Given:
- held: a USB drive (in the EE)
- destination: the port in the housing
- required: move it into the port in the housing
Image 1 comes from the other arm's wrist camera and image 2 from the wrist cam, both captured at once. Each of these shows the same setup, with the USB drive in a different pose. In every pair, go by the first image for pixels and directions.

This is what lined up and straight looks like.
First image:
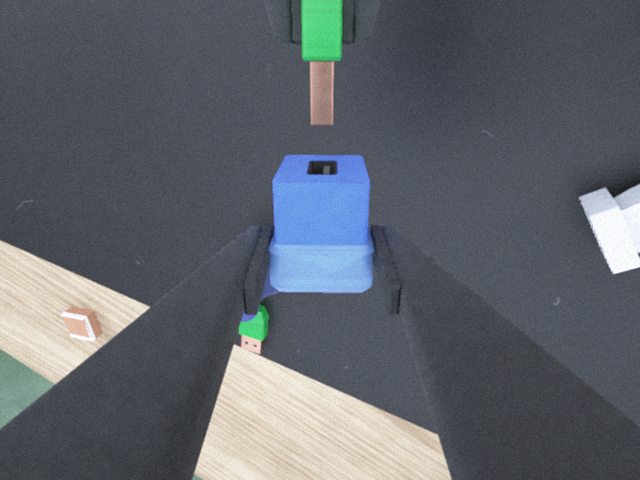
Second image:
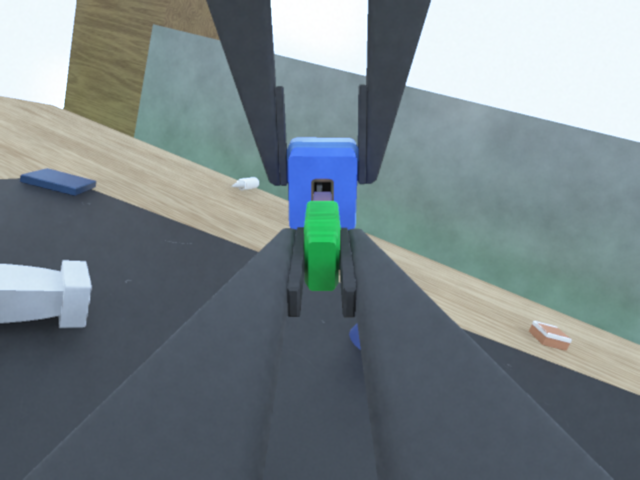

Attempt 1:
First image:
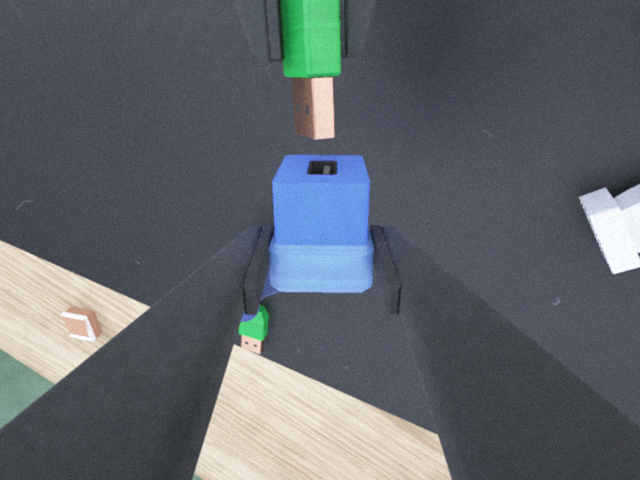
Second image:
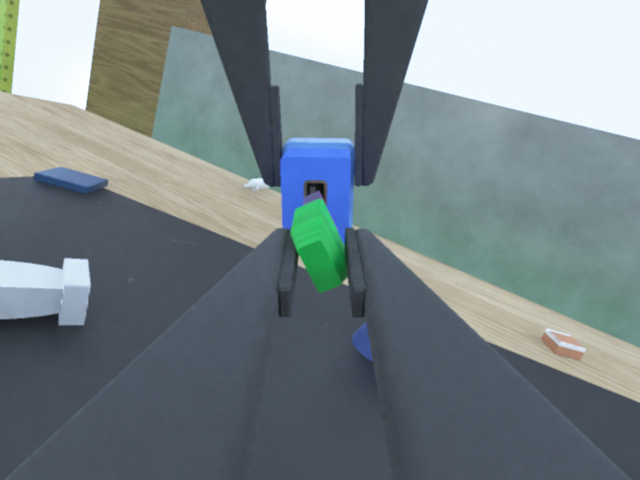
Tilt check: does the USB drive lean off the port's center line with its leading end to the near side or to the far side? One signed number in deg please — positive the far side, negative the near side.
0
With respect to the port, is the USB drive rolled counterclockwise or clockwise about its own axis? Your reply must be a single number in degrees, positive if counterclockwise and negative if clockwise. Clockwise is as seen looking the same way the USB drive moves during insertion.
+25
